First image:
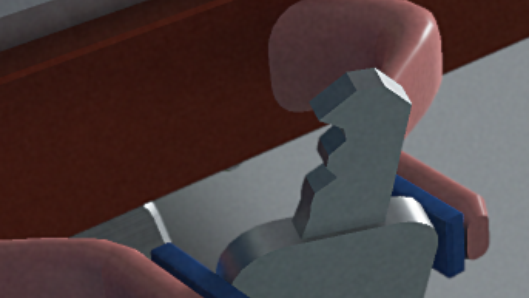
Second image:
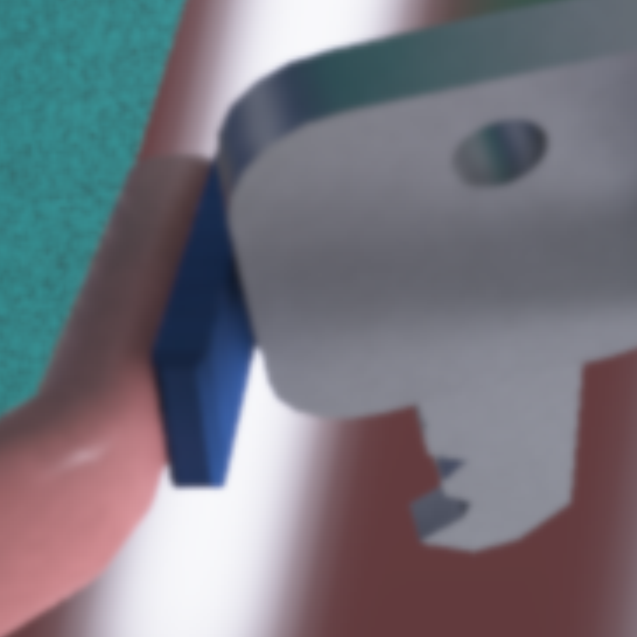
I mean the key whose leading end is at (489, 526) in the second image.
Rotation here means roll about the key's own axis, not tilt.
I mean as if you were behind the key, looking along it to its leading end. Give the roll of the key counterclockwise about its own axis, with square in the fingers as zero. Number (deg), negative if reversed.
16
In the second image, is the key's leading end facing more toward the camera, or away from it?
away
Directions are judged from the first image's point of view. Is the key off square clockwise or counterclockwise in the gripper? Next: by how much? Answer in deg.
clockwise, 16°
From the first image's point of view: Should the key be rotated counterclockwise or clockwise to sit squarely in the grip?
counterclockwise
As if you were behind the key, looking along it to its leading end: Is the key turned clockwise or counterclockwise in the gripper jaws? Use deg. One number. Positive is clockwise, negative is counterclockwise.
-16
